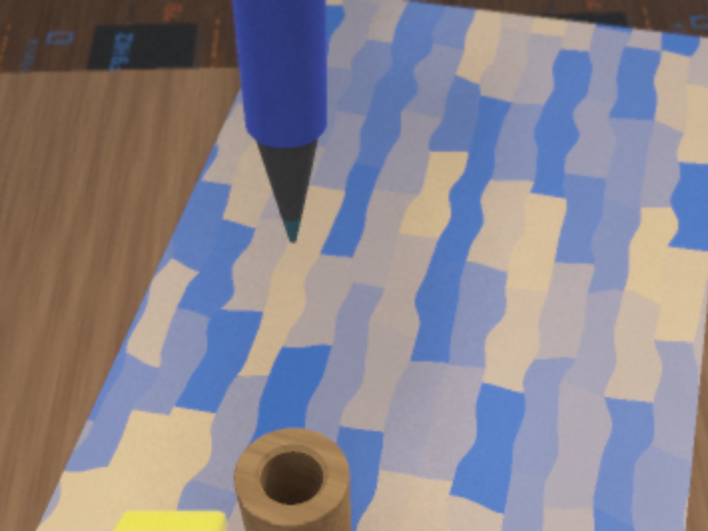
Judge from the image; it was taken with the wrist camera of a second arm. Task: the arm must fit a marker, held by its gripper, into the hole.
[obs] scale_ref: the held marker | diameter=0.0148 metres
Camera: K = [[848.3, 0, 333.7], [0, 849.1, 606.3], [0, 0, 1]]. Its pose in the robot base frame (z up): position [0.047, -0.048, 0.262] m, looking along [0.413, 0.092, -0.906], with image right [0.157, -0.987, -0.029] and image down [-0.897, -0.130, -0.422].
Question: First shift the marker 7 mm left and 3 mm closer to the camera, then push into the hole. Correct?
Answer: Not yet. Tilt the marker's top 2° closer to the camera, pivoting on its bottom. Then make that move, and guide it straight in.
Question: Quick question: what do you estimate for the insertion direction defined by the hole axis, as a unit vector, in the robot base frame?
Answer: [0.00, 0.00, -1.00]
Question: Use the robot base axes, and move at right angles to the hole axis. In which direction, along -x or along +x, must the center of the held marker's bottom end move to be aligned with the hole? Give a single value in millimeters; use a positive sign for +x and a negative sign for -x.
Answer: -4
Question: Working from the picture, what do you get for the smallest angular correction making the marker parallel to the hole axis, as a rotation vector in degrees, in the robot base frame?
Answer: [-1, -2, 0]
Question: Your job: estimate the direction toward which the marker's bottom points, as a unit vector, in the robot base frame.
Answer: [-0.04, 0.02, -1.00]
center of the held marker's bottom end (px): [292, 240]
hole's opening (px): [291, 474]
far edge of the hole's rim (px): [288, 448]
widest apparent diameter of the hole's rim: 63 px
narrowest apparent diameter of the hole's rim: 53 px
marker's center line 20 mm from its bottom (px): [287, 149]
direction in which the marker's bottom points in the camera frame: [0.00, 0.46, 0.89]
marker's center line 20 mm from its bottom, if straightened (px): [285, 152]
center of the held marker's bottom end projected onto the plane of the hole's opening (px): [313, 464]
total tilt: 3°
